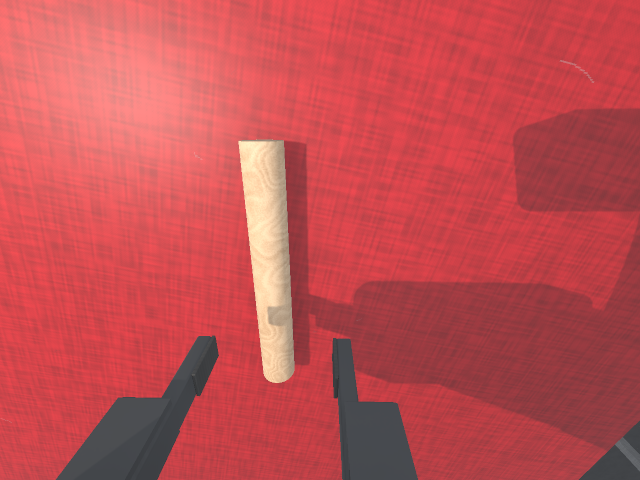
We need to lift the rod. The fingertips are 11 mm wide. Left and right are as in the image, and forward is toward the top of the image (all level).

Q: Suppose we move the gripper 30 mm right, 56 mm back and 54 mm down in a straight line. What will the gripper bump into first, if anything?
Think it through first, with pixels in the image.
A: Path of the gripper's tip: (274, 346) to (337, 350)
Height above the table: 49 mm to -5 mm
After 46 mm, a finger hits the rod at (273, 341).
Answer: The rod
